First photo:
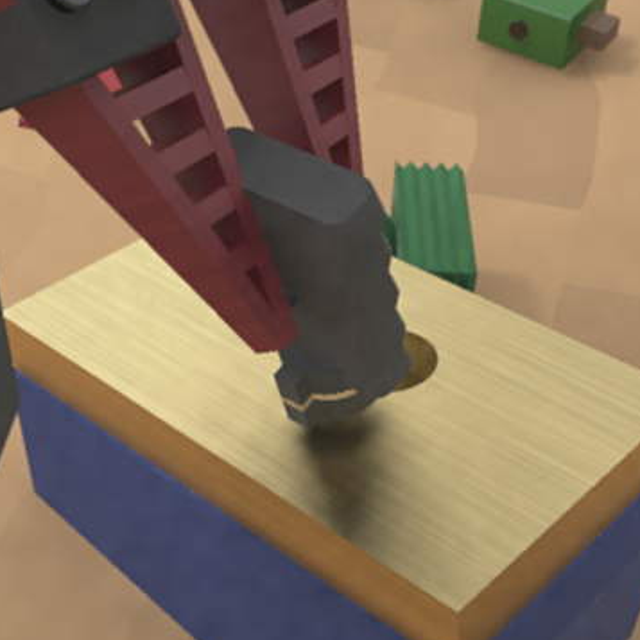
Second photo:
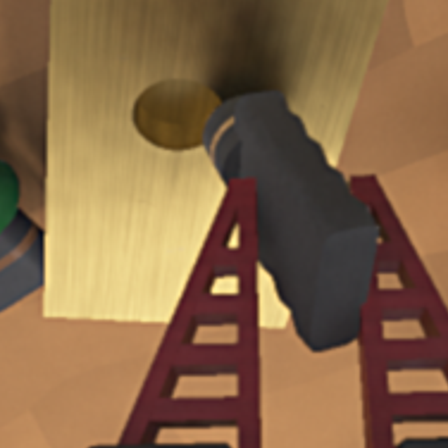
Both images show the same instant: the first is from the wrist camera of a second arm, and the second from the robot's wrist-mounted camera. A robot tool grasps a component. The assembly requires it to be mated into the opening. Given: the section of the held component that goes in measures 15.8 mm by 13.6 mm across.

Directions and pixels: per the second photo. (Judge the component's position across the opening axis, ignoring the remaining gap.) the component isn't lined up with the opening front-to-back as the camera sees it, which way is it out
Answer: back, away from the camera

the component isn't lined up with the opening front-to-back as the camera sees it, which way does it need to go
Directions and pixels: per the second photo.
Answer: forward, toward the camera

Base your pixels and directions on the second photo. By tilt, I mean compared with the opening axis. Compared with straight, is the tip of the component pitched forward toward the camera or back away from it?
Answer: The tip is pitched back away from the camera.

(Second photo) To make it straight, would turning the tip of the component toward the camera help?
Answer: Yes

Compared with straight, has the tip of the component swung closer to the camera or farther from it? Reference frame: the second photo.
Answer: farther

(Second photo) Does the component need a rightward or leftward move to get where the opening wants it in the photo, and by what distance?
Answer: Leftward, 10.3 mm

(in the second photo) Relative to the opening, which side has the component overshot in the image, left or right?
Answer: Right

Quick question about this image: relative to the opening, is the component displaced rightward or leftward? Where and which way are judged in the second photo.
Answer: It's displaced rightward.

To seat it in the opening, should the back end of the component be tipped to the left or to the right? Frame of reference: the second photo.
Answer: left

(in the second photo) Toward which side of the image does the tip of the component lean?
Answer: Left

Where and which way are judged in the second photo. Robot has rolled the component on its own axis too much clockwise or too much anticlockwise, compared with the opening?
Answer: anticlockwise

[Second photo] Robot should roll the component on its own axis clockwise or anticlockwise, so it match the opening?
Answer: clockwise

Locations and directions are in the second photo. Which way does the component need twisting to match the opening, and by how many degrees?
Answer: Clockwise, 6°
